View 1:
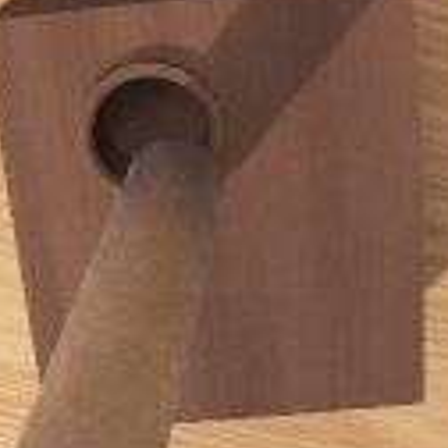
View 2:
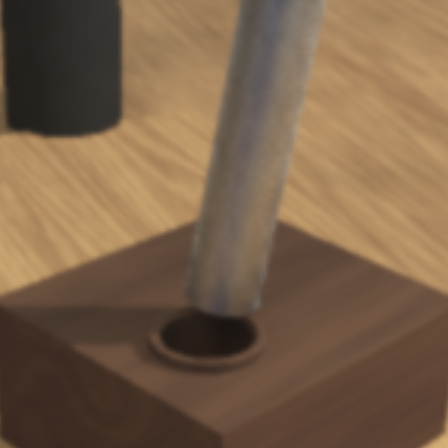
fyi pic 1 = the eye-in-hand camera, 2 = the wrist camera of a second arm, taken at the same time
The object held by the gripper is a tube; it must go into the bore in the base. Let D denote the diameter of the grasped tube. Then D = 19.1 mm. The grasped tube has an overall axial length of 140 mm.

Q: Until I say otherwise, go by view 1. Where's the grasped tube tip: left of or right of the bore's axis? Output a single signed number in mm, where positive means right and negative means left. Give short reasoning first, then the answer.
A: Tip at (175, 183), bore at (150, 135)
Gap along the axis ≈ 5.0 mm
Pushed straight in, it lands at (176, 175)
Its miss has a component of 32.0 px right
Scale that way ≈ 5.03 px/mm
Offset = 32.0 / 5.03 = 6.4 mm
Answer: +6.4

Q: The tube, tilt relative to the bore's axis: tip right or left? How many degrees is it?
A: Right, 4 degrees

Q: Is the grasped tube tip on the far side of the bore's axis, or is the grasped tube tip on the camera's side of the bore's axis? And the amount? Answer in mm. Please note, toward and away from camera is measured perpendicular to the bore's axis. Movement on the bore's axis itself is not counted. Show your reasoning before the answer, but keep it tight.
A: View 1: tip at (175, 183), bore at (150, 135)
View 2: tip at (221, 297), bore at (207, 332)
Let g be the gap along the axis, d the offset away from view 1's camera, and s the offset to the right in view 1
s ≈ 6.4 mm
In view 1 it looks 8.3 mm out along the axis: 0.28 g + 0.96 d - 0.05 s = 8.3
In view 2 it looks 9.0 mm out along the axis: 0.87 g + 0.25 d + 0.43 s = 9.0
Solving: g = 5.0 mm, d = 7.5 mm
Answer: Far side, 7.5 mm

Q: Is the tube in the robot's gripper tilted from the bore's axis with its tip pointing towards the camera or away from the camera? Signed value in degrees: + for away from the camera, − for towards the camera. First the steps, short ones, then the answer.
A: If it were straight, the tube would be seen about 18° from end-on
It's seen about 26° from end-on
Its back end leans 26 - 18 = 8° away from the camera, so its tip points towards the camera
Answer: -8

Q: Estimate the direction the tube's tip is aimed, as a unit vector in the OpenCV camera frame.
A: [0.15, -0.45, 0.88]

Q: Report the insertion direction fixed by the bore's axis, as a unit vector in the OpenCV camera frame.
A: [0.06, -0.34, 0.94]

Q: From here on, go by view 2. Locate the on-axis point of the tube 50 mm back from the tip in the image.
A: (259, 114)

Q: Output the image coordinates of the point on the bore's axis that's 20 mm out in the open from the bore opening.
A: (209, 261)

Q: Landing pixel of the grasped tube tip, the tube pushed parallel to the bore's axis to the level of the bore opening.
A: (220, 314)

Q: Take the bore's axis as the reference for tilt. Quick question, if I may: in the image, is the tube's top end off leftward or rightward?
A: It is off 9° rightward.

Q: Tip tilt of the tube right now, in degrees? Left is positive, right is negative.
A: +9°

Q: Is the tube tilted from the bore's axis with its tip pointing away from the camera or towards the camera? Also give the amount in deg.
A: 0 degrees

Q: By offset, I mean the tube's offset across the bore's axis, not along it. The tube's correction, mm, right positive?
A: -3.2 mm
